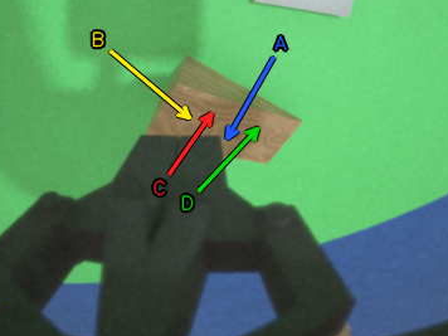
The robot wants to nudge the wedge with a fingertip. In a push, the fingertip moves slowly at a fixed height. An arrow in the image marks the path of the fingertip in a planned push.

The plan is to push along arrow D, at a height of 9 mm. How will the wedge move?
It slides, and turns counterclockwise by about 30° (seen from above).
